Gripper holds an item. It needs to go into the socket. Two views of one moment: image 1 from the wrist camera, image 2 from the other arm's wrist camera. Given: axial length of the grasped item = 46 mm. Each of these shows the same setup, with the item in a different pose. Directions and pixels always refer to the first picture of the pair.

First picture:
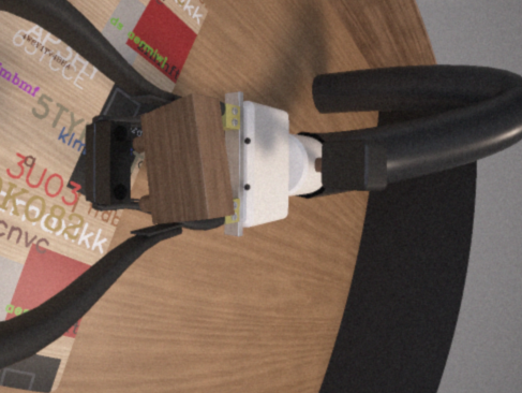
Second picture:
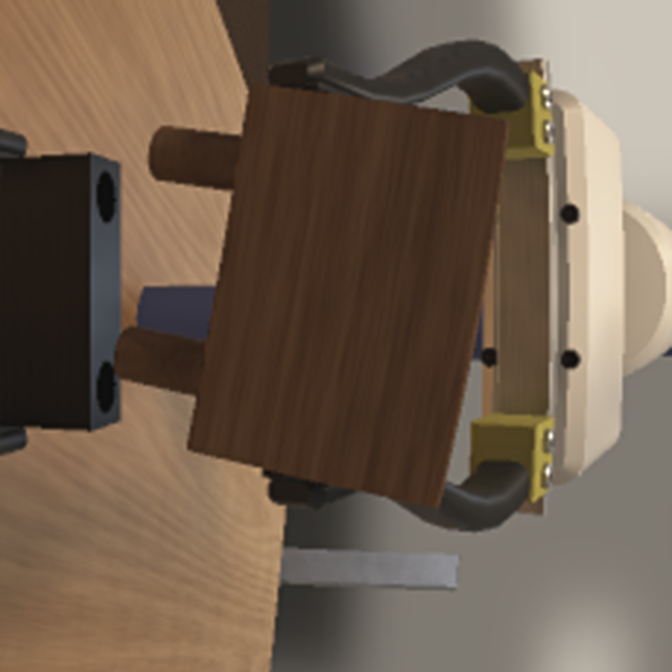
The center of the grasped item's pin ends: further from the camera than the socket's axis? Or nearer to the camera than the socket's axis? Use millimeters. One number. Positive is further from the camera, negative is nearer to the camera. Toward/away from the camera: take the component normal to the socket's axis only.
7
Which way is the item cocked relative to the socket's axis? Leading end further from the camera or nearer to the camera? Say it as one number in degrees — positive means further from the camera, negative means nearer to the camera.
0
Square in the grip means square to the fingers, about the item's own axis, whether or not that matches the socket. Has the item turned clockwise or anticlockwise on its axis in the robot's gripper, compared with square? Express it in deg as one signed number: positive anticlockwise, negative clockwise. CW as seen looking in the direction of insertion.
0
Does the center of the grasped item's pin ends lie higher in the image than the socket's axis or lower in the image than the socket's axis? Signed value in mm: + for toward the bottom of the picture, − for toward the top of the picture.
5
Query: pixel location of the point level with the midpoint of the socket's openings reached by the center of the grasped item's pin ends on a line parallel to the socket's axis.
(132, 173)
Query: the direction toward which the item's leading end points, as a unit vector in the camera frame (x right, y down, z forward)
[-0.69, 0.15, 0.70]

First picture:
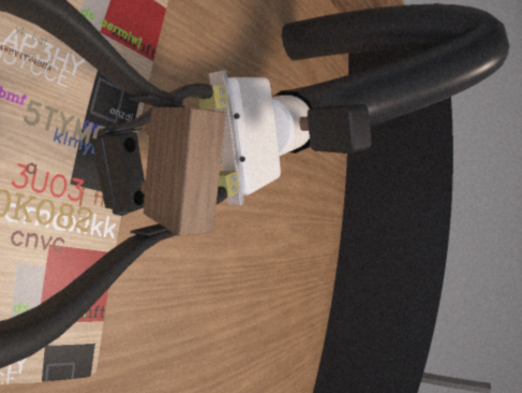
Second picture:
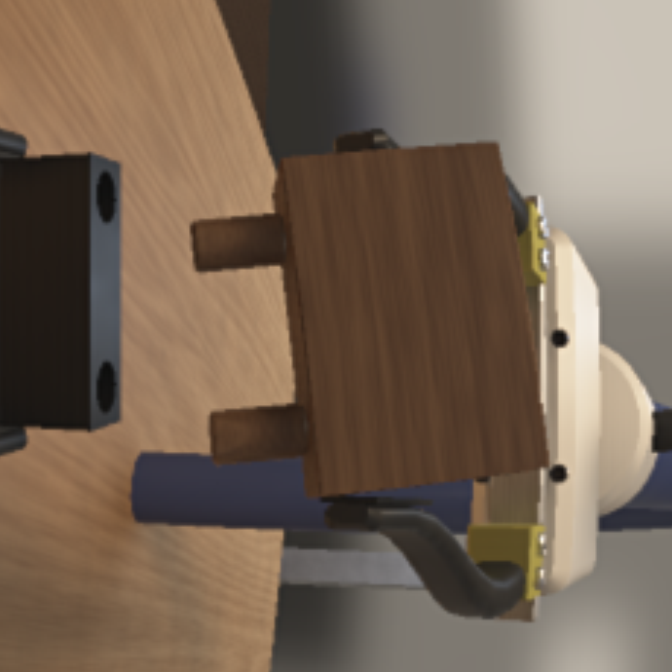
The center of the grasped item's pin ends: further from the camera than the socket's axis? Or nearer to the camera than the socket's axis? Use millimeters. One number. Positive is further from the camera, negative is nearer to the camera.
-2
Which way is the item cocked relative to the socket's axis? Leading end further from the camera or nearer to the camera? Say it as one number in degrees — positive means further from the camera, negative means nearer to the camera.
17
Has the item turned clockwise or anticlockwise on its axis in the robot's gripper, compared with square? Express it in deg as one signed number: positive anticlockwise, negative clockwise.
-1
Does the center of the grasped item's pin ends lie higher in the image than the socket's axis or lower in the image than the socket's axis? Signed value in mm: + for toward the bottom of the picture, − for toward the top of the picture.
-7
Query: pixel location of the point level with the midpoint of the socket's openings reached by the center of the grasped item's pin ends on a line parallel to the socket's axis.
(130, 158)
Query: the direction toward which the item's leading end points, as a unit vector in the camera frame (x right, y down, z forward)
[-0.52, -0.17, 0.84]

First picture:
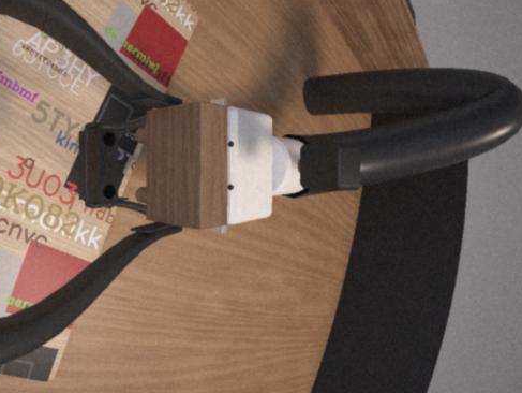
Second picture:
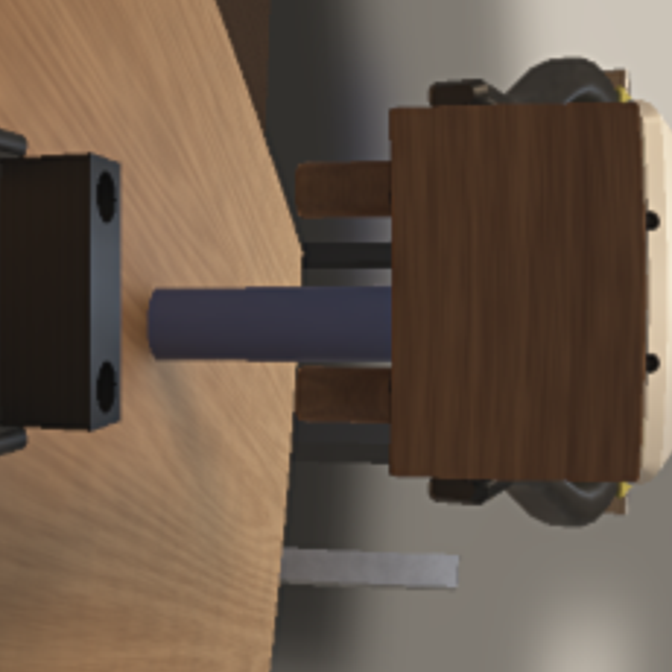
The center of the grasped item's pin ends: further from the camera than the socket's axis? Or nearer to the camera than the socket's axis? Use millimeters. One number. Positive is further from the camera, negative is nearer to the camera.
0
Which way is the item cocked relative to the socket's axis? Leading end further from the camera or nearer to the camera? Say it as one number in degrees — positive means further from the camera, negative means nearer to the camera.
0
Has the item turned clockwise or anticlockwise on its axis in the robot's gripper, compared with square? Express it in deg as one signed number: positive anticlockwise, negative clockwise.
0
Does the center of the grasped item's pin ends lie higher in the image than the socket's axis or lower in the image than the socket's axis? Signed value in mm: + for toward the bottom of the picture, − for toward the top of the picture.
0
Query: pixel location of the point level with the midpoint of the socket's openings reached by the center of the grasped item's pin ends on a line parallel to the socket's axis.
(109, 165)
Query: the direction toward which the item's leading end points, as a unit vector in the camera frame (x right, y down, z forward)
[-0.70, -0.03, 0.71]

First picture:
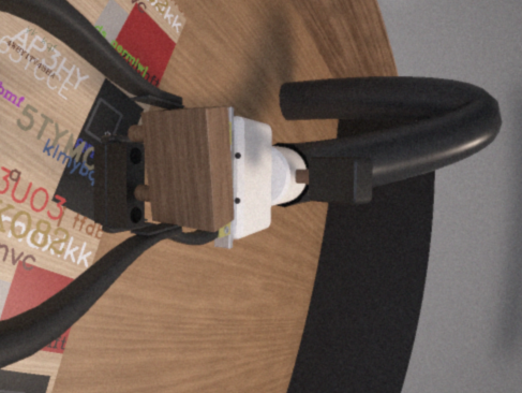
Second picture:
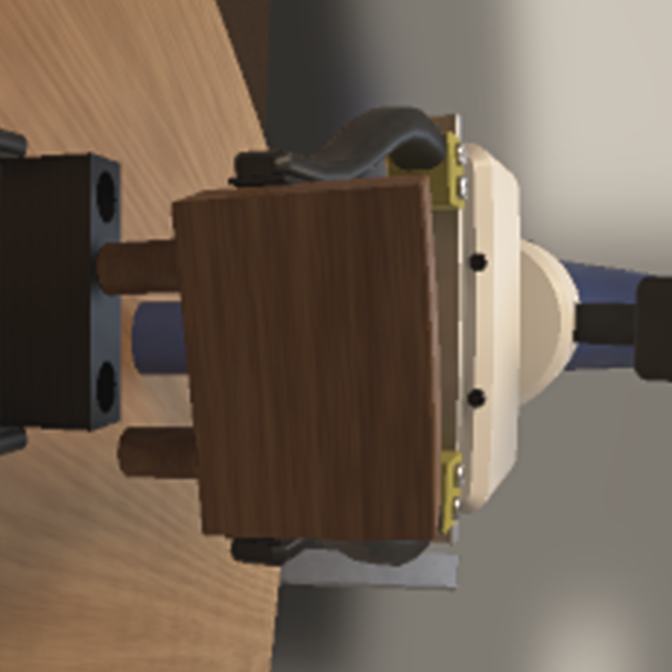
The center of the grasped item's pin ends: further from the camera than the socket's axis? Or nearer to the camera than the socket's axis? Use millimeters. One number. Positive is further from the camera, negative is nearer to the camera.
-1
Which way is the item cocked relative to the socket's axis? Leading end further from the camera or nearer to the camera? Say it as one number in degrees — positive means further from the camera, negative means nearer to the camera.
-1
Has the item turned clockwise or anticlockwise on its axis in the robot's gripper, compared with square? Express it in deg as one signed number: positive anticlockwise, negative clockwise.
11
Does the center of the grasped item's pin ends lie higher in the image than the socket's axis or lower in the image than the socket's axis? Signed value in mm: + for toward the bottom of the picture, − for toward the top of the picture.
-10
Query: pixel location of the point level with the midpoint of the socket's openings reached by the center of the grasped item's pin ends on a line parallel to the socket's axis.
(134, 163)
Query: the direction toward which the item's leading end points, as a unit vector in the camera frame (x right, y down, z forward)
[-0.80, -0.07, 0.59]

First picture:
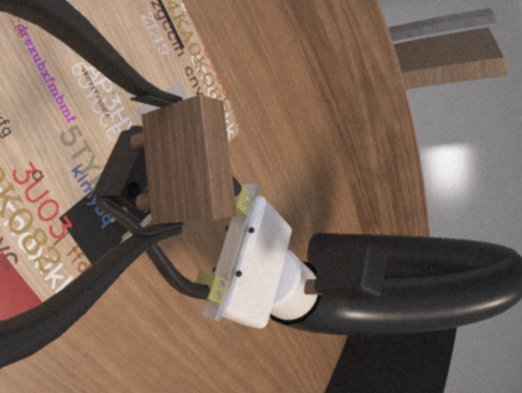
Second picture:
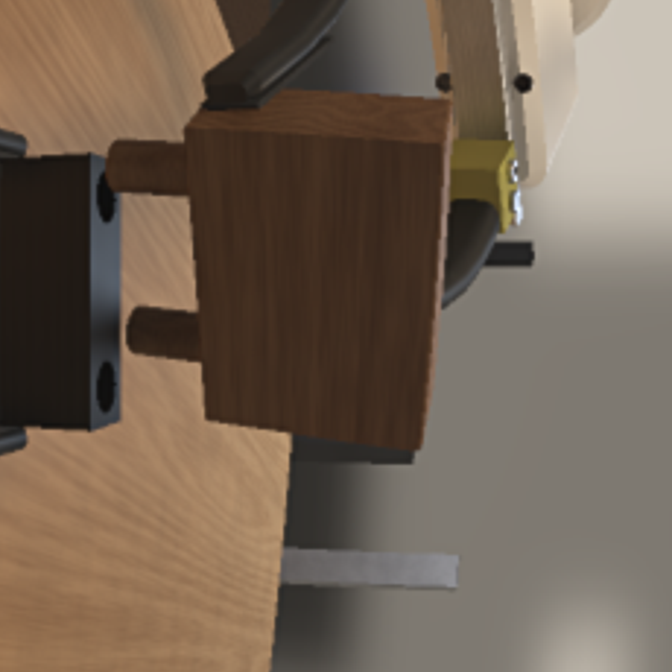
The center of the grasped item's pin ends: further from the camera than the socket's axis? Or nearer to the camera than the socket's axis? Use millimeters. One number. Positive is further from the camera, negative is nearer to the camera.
-6
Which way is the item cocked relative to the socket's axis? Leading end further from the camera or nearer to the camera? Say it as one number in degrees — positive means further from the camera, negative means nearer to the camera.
-4
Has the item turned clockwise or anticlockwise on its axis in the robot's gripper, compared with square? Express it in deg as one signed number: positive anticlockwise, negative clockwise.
0
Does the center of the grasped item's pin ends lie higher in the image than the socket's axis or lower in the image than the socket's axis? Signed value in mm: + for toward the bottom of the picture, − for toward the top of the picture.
3
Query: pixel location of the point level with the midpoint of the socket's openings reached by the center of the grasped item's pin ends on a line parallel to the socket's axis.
(135, 172)
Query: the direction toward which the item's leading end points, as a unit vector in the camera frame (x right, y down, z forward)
[-0.77, 0.12, 0.63]
